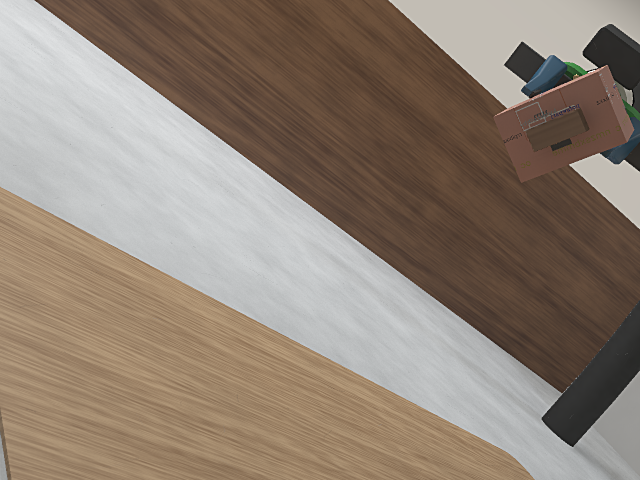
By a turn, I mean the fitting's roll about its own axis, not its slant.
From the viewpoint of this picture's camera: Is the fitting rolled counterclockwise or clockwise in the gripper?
Clockwise
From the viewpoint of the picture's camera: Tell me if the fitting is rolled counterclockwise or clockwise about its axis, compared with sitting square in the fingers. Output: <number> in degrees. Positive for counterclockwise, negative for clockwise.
-29
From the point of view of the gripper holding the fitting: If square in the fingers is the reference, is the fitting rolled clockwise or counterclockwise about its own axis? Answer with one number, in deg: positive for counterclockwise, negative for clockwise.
29
